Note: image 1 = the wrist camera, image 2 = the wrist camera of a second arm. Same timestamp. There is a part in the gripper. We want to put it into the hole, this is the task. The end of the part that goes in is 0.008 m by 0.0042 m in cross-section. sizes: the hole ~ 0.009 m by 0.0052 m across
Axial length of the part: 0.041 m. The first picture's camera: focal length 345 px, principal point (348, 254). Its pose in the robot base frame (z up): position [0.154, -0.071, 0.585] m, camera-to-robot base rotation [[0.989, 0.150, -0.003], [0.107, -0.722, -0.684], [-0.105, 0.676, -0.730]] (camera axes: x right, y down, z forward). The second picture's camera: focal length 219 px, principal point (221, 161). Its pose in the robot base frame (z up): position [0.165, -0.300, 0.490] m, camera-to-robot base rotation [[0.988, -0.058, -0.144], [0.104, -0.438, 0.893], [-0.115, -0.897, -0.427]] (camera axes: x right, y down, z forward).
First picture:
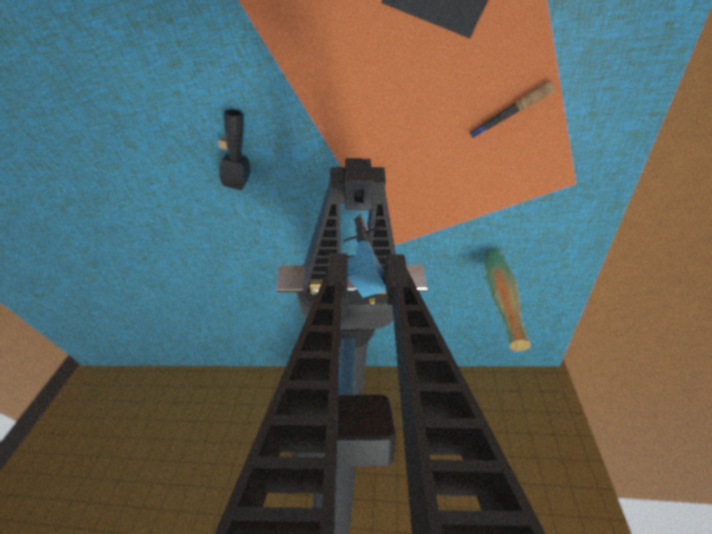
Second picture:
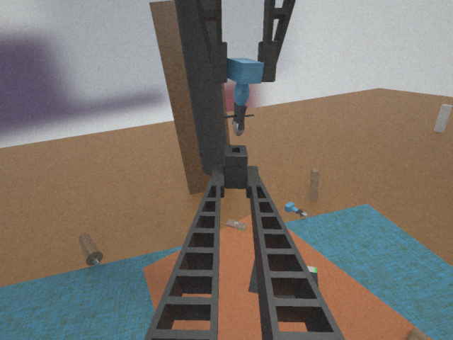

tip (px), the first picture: (360, 217)
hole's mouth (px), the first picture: (359, 196)
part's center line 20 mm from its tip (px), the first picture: (363, 247)
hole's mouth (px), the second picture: (235, 150)
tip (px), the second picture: (237, 134)
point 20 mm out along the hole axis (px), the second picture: (237, 119)
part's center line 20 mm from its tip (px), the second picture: (240, 101)
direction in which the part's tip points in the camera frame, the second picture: [-0.06, 0.85, 0.52]
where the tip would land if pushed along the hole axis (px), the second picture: (236, 152)
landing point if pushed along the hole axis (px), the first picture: (359, 203)
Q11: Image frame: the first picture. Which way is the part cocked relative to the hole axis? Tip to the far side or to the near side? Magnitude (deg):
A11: near side, 6°
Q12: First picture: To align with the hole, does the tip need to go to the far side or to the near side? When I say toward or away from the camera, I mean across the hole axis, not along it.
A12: near side
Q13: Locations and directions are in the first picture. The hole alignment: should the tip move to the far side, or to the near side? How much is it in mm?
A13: near side, 4.6 mm
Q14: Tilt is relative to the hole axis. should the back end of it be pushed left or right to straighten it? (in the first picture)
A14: left
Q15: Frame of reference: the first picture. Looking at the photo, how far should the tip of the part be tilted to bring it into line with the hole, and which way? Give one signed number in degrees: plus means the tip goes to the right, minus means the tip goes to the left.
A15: 2°
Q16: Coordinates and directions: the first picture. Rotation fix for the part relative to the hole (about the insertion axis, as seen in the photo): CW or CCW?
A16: CW
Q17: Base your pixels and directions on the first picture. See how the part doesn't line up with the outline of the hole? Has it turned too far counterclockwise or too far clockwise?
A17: counterclockwise
